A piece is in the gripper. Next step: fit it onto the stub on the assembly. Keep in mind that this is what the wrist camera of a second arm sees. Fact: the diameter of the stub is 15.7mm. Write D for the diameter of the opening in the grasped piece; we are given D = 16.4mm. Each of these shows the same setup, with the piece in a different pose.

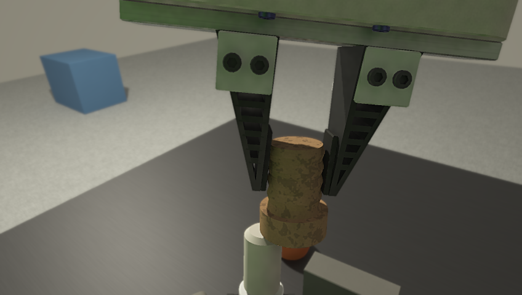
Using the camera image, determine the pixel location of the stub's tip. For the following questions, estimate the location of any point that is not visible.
[263, 230]

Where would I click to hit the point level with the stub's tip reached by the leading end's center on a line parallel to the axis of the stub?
[292, 233]

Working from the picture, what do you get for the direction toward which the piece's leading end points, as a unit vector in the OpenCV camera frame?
[-0.01, 0.96, 0.28]

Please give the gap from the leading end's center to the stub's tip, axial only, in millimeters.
1.9

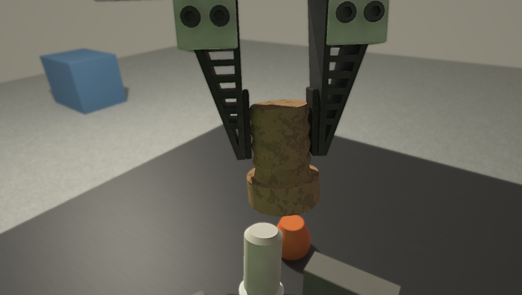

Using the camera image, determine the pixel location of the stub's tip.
[263, 230]

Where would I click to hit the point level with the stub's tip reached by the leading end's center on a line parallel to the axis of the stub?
[281, 237]

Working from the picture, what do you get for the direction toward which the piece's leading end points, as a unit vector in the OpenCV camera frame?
[0.08, 0.95, 0.30]

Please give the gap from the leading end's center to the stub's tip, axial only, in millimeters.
16.7

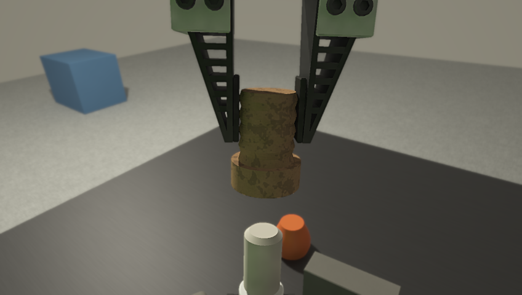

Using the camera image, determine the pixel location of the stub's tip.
[263, 230]

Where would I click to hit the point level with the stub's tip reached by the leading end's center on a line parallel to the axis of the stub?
[263, 230]

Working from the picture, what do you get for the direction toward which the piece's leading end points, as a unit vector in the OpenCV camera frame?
[-0.03, 0.96, 0.29]

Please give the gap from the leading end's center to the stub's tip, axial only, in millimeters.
20.5

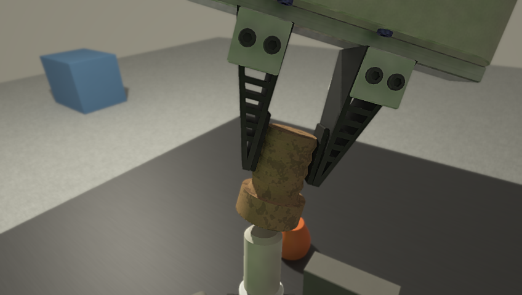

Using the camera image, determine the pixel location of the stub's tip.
[263, 230]

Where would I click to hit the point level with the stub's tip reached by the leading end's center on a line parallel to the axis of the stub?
[266, 227]

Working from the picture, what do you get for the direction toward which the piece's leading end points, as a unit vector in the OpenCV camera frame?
[-0.27, 0.94, 0.22]

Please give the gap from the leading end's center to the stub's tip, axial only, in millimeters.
5.9

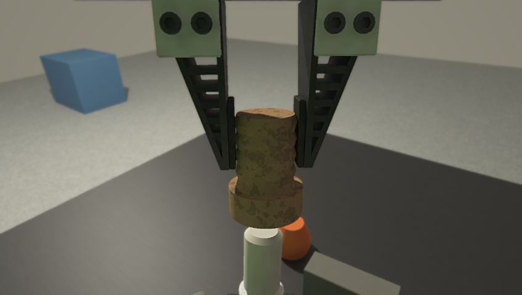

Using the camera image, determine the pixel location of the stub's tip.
[263, 230]

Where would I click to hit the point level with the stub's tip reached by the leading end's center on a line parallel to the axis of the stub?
[264, 243]

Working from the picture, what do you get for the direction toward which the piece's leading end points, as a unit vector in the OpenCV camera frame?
[0.01, 0.96, 0.29]

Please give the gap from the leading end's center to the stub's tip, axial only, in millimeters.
14.1
